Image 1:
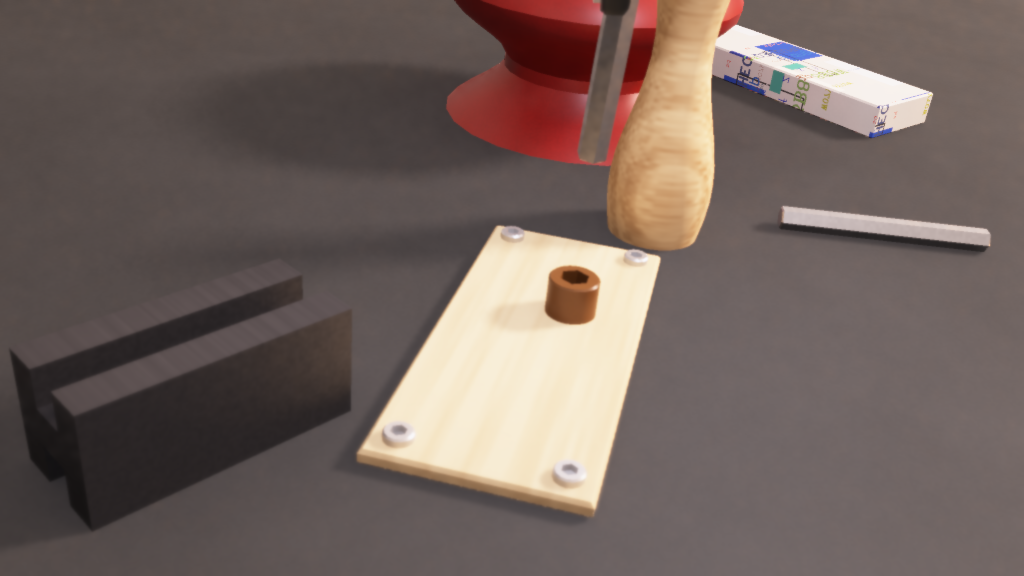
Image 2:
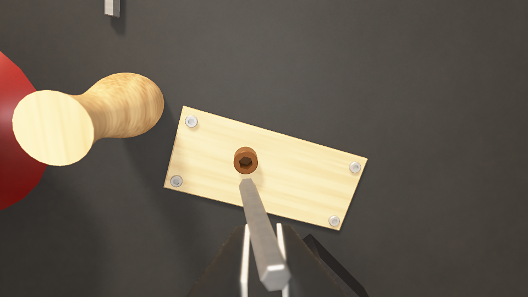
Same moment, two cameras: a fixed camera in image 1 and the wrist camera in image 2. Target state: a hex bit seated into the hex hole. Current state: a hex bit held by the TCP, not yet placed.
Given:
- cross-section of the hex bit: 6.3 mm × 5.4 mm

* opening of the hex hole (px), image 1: x=574, y=277
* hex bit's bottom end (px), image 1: x=591, y=157
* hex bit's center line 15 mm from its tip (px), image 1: x=605, y=87
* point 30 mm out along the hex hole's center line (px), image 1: x=592, y=145
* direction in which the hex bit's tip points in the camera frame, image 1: [-0.13, 0.81, 0.57]
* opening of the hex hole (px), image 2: x=245, y=163
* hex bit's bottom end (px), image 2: x=246, y=185
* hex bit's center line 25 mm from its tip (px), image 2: x=255, y=213
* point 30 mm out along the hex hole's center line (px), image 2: x=247, y=187
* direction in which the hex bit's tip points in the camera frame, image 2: [-0.16, -0.22, 0.96]
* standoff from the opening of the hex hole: 27.5 mm
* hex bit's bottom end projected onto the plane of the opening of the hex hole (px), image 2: x=245, y=163
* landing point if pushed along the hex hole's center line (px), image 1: x=574, y=277
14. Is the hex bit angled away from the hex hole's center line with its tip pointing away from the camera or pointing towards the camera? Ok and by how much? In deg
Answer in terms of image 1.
4° away
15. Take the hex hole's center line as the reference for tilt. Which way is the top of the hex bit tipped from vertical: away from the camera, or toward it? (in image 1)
toward
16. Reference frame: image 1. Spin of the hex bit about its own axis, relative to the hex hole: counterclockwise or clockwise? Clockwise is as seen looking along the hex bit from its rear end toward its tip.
counterclockwise
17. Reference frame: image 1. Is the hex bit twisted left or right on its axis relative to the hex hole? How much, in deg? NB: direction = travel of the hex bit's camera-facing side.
18° right
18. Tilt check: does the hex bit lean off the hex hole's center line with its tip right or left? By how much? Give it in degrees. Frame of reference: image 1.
3° left
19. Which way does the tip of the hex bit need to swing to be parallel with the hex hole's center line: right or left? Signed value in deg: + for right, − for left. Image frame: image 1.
3
